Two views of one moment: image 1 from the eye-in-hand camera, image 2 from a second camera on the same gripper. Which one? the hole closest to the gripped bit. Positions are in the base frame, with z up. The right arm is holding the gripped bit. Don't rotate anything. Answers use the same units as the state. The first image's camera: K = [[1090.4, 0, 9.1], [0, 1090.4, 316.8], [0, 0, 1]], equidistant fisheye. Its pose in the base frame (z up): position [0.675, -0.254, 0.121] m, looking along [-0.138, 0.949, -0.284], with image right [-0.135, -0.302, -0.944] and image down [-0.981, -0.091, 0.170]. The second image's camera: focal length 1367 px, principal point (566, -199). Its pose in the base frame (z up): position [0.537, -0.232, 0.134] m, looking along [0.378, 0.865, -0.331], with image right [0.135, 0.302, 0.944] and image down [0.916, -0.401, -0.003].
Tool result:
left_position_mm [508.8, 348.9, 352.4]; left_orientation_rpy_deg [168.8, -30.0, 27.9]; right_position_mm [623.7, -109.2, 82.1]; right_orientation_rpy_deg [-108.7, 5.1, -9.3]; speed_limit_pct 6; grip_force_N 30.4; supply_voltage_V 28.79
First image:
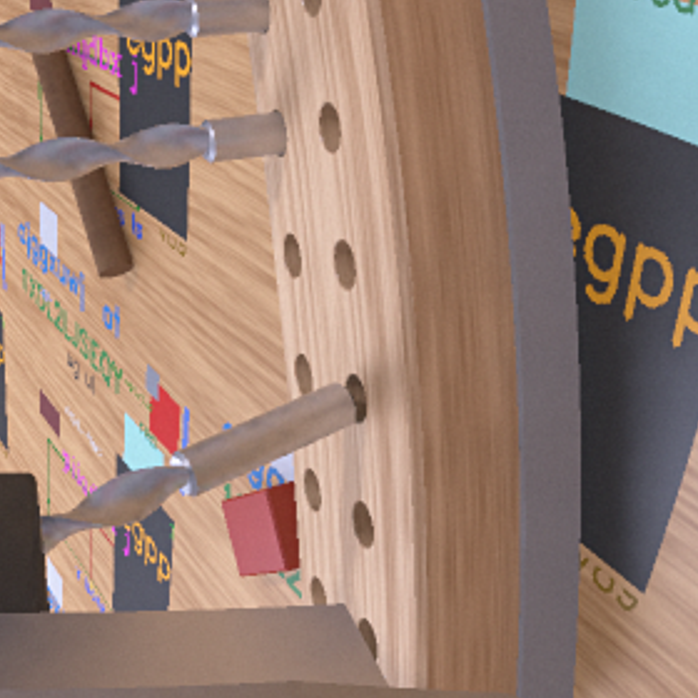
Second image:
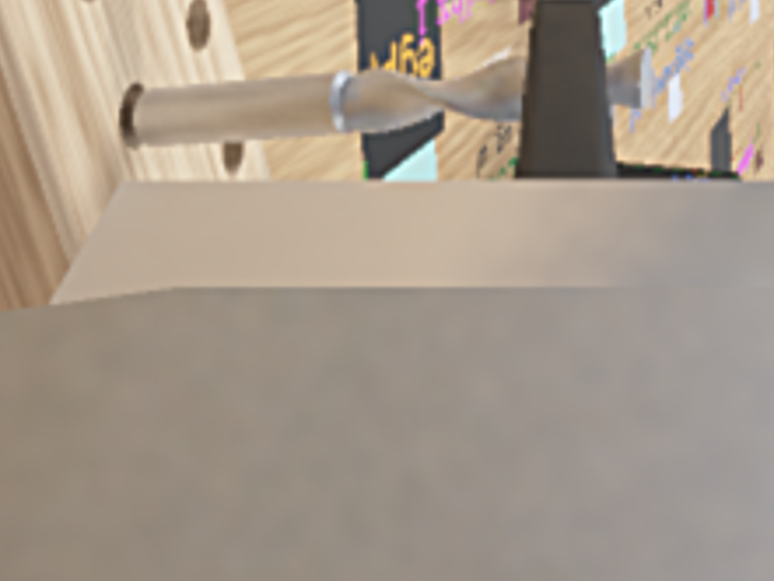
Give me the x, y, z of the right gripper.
[623.7, -109.2, 82.1]
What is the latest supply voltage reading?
28.79 V
